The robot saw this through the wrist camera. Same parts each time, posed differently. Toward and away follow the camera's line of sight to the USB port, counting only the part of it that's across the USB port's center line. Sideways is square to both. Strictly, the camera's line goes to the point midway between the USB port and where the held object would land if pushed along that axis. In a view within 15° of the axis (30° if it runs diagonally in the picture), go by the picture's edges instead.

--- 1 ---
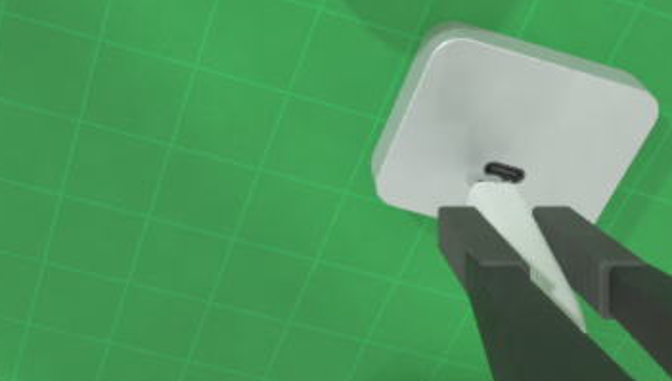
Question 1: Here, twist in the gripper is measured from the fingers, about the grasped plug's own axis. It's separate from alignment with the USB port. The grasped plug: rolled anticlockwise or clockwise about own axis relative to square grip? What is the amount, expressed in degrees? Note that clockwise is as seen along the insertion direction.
7 degrees clockwise
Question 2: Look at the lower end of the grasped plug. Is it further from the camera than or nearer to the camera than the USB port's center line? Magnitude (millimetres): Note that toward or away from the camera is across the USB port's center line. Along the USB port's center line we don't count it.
3 mm nearer
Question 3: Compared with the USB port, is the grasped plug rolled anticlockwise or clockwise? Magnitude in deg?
11 degrees anticlockwise
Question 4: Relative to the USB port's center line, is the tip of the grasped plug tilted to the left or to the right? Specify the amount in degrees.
1 degree left

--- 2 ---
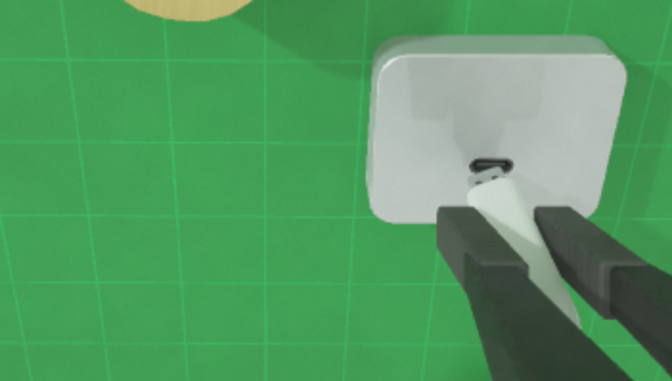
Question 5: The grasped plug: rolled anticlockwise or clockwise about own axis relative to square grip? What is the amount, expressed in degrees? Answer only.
24 degrees anticlockwise
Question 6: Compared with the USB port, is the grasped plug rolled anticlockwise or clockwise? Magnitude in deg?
24 degrees anticlockwise
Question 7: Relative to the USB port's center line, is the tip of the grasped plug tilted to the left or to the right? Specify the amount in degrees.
0 degrees
